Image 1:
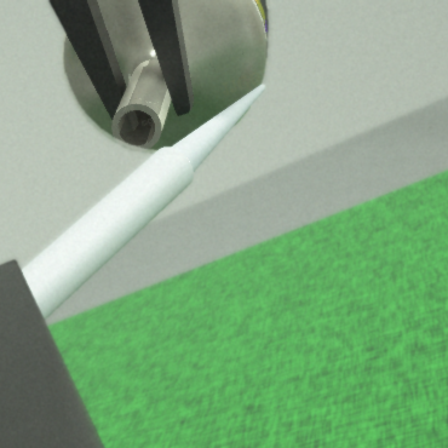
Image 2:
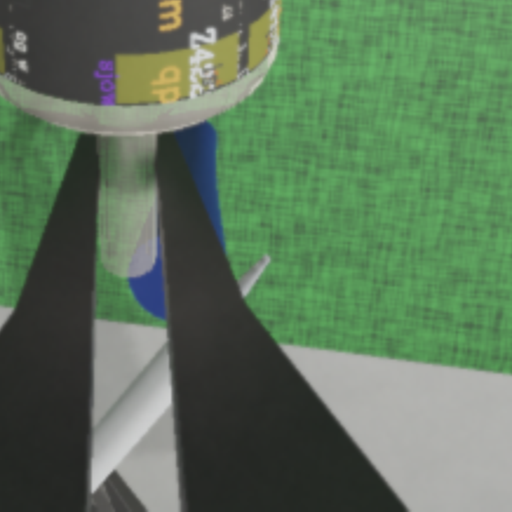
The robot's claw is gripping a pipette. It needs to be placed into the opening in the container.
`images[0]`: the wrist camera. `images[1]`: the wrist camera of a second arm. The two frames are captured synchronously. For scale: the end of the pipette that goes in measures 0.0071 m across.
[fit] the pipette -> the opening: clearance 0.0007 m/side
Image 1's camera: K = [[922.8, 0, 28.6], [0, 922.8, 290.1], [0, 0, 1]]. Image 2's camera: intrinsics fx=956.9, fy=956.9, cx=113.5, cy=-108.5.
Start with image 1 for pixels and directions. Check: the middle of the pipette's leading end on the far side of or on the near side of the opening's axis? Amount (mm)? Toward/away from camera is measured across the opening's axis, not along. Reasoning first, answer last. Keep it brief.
Image 1: tip at (262, 87), opening at (136, 128)
Image 2: tip at (267, 257), opening at (128, 256)
Let g be the gap along the axis, d the offset away from image 1's camera, and s the offset to the right in image 1
s ≈ 25.0 mm
In image 1 it looks -16.9 mm out along the axis: 0.37 g + 0.92 d - 0.15 s = -16.9
In image 2 it looks 0.3 mm out along the axis: 0.73 g - 0.59 d - 0.35 s = 0.3
Solving: g = 0.6 mm, d = -14.5 mm
Final answer: near side, 14.5 mm
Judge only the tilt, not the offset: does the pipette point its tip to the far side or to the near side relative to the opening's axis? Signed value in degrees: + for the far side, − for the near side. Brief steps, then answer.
Tip at (262, 87)
50 mm back along its center line: (124, 212)
If it were straight, that would be at (258, 181)
The difference has a component of 73.7 px to the far side
At about 5.15 px/mm, that's 73.7 / 5.15 = 14.3 mm
Its tail end leans asin(14.3 / 50) = 17° that way, so its tip points to the near side
Final answer: -17
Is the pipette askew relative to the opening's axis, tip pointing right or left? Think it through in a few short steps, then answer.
Tip at (262, 87)
50 mm back along its center line: (124, 212)
If it were straight, that would be at (258, 181)
The difference has a component of 123.1 px left
At about 5.69 px/mm, that's 123.1 / 5.69 = 21.6 mm
Its tail end leans asin(21.6 / 50) = 26° that way, so its tip points right
Final answer: right
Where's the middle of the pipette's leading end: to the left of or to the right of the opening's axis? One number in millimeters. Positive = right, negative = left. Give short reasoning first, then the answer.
Tip at (262, 87), opening at (136, 128)
Gap along the axis ≈ 0.5 mm
Pushed straight in, it lands at (262, 86)
Its miss has a component of 114.5 px right
Scale that way ≈ 4.58 px/mm
Offset = 114.5 / 4.58 = 25.0 mm
Final answer: 25.0
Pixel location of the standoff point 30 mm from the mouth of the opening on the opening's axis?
(117, 181)
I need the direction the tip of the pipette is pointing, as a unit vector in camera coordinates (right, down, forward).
[0.64, -0.58, 0.50]
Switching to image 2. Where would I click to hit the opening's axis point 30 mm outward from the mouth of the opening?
(129, 363)
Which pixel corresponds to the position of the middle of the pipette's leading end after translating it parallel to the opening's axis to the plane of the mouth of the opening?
(267, 255)
